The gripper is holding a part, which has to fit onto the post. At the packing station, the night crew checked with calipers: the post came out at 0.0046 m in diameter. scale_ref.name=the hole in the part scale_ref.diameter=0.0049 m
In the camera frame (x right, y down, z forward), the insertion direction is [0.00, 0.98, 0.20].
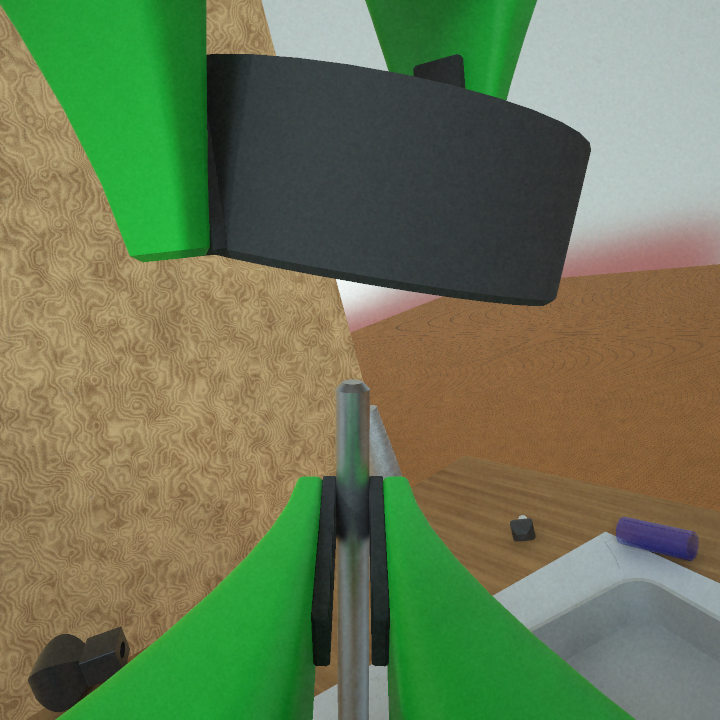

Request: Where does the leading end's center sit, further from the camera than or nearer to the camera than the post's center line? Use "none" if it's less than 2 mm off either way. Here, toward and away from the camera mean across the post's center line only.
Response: none

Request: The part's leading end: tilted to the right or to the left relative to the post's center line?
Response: left

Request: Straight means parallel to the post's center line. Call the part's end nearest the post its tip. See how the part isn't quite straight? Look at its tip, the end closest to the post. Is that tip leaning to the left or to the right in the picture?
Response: Left
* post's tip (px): (352, 381)
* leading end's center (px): (352, 266)
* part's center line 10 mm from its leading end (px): (366, 187)
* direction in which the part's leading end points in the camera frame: [-0.17, 0.97, 0.20]
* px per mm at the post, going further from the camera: 1.8
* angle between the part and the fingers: 16°
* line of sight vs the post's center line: 76°
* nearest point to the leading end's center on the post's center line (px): (352, 266)
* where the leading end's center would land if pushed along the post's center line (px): (352, 381)
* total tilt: 10°
